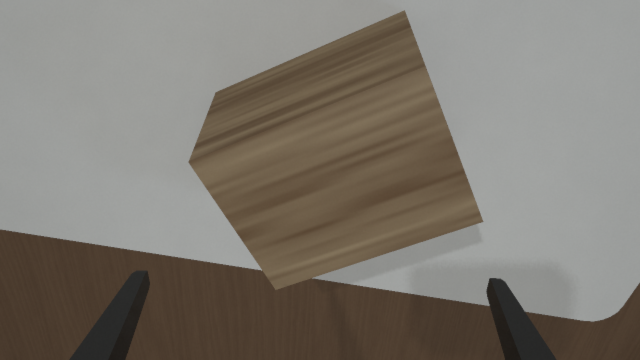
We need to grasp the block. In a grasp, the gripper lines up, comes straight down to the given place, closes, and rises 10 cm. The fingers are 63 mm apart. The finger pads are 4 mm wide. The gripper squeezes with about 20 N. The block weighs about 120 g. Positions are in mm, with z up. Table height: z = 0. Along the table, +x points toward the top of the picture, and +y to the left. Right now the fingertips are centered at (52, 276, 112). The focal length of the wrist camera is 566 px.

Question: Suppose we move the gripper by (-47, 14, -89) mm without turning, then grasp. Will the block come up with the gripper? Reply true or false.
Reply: false

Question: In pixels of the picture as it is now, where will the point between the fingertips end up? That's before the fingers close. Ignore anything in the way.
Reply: (284, 201)

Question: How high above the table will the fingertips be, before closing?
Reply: 23 mm

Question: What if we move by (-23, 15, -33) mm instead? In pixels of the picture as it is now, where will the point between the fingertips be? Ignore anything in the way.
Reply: (263, 255)

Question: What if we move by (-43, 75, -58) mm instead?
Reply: (82, 247)

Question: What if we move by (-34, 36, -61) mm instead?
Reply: (206, 222)

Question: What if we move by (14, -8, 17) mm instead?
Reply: (369, 292)

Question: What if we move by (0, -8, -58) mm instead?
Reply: (352, 129)

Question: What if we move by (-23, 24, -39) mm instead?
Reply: (230, 239)

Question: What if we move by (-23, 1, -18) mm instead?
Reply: (315, 297)

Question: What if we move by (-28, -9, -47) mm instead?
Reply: (353, 236)
